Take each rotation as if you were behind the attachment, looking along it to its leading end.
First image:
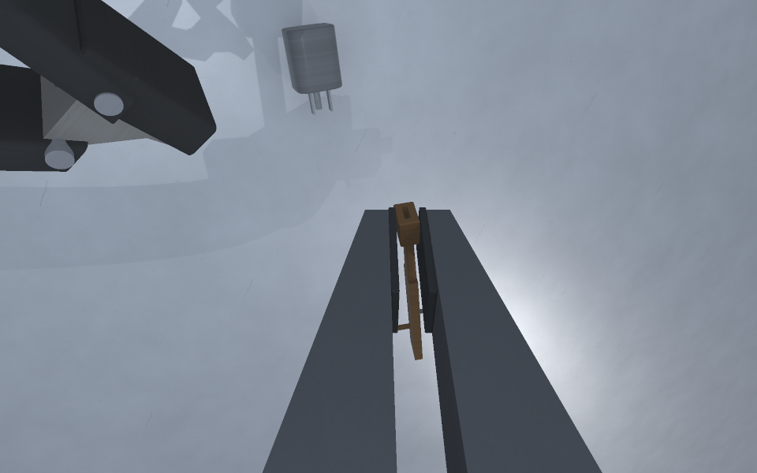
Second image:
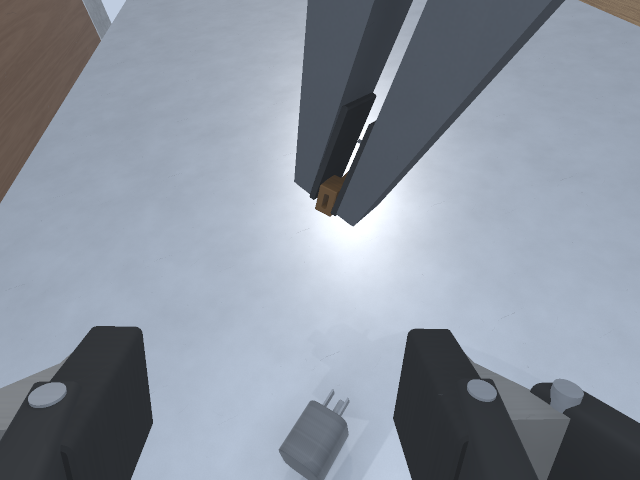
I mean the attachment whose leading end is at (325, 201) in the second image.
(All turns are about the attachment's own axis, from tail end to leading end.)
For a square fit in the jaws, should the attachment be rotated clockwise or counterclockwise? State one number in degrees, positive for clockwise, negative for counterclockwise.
-8
